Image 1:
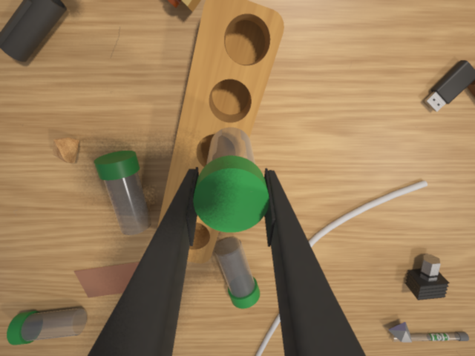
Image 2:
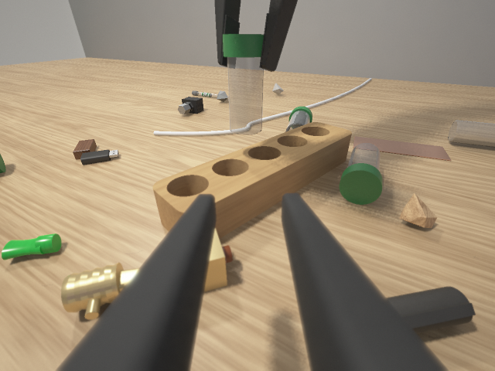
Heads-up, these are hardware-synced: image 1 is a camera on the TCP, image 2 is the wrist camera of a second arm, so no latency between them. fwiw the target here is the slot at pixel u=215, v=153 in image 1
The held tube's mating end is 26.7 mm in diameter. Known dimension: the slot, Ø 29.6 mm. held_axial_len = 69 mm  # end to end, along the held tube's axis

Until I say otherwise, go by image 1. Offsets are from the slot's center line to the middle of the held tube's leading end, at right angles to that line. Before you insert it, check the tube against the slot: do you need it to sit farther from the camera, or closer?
Farther

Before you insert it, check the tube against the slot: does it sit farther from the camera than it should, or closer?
Closer

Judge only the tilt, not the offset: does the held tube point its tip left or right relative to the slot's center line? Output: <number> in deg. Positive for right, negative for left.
-1

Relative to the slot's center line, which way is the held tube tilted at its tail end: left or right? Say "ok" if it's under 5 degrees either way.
ok
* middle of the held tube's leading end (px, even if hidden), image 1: [230, 146]
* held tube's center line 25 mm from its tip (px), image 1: [231, 161]
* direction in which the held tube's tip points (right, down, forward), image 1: [-0.04, -0.45, 0.89]
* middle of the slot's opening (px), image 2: [264, 152]
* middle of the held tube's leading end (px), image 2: [245, 130]
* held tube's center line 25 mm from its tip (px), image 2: [245, 99]
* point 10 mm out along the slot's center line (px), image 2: [264, 142]
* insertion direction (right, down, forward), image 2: [0.01, 0.85, 0.53]
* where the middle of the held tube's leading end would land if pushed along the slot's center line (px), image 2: [246, 155]
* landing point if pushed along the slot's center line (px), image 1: [231, 137]
